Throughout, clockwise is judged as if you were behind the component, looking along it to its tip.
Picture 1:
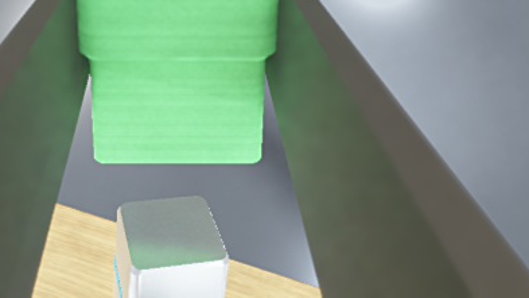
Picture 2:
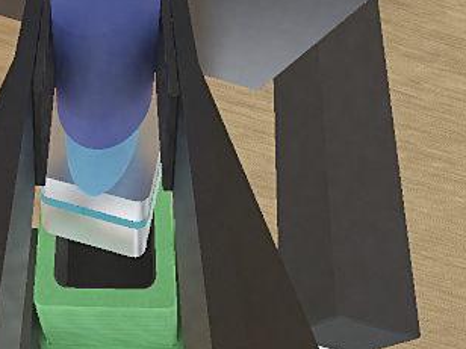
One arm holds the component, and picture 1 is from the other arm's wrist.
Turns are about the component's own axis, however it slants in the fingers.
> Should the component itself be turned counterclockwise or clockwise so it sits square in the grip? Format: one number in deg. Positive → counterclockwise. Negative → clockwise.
+13

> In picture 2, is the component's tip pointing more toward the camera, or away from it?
away
